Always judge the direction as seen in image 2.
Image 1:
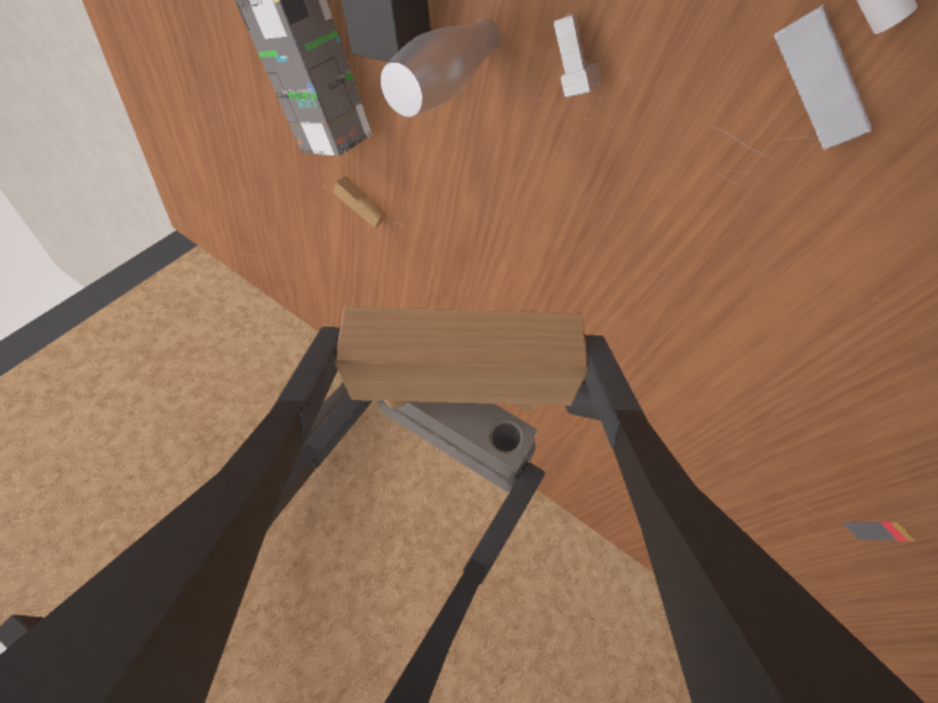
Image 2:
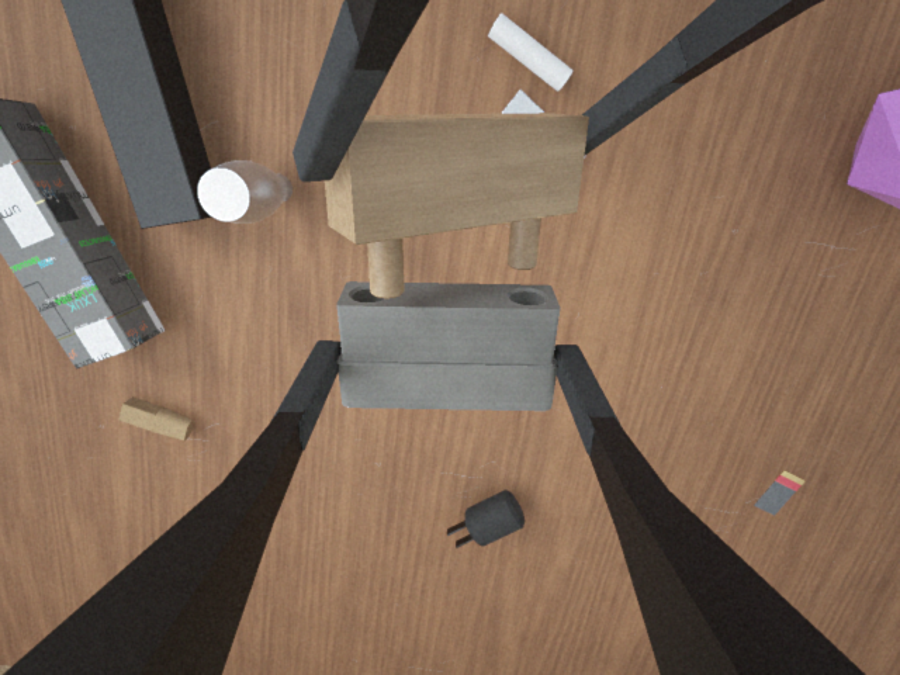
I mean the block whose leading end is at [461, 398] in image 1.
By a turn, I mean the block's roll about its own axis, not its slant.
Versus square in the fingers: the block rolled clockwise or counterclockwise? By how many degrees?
0°
